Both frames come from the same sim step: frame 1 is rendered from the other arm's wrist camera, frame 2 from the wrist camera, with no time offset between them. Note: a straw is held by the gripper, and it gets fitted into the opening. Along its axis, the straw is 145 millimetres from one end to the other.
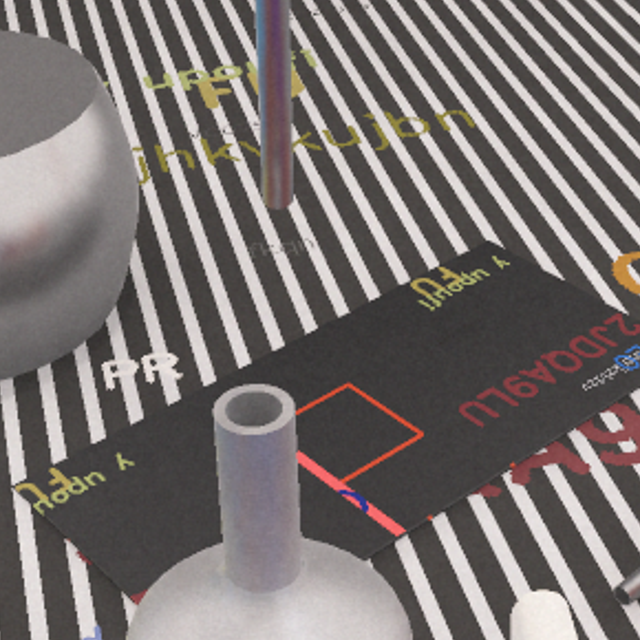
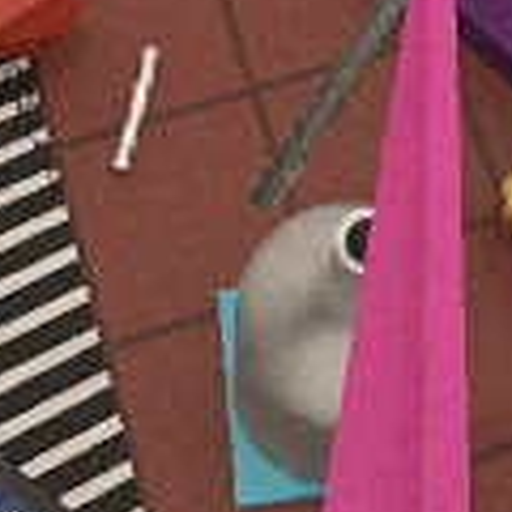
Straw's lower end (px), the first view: [278, 197]
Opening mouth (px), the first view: [254, 408]
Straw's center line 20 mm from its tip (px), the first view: [275, 101]
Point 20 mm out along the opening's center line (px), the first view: [247, 298]
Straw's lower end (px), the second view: [263, 197]
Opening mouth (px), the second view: [368, 241]
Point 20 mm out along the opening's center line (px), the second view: [378, 205]
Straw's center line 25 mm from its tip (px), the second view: [307, 132]
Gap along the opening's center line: 25 mm
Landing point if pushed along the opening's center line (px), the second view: [259, 243]
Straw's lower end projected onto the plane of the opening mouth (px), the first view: [284, 333]
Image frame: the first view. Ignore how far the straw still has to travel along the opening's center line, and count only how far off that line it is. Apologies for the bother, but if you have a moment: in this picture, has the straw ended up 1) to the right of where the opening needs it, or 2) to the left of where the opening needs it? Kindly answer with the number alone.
1
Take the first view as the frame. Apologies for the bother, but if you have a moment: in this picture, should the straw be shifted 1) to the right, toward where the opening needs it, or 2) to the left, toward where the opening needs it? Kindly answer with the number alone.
2
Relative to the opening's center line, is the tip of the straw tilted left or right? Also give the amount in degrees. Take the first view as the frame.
0.5 degrees left
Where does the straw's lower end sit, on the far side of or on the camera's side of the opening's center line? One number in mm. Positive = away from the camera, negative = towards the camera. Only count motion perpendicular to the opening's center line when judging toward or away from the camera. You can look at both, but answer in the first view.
19
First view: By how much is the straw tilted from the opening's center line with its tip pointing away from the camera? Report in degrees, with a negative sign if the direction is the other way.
15.0
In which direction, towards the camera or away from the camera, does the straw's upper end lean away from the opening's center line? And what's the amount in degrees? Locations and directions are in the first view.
15.0 degrees towards
